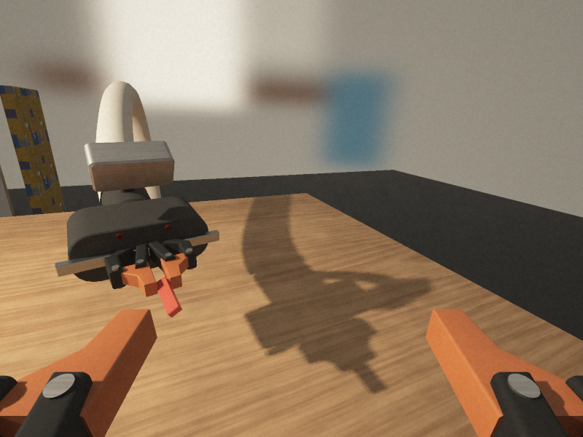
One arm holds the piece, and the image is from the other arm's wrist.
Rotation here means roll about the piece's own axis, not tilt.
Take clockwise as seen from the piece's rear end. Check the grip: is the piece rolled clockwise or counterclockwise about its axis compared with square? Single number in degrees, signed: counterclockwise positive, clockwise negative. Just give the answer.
-29

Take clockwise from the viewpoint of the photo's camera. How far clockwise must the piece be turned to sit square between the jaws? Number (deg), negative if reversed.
29

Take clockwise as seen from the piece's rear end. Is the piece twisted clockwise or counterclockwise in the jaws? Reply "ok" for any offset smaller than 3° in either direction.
Clockwise

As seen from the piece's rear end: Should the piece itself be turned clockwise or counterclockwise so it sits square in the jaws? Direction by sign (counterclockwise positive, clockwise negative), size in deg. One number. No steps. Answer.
29
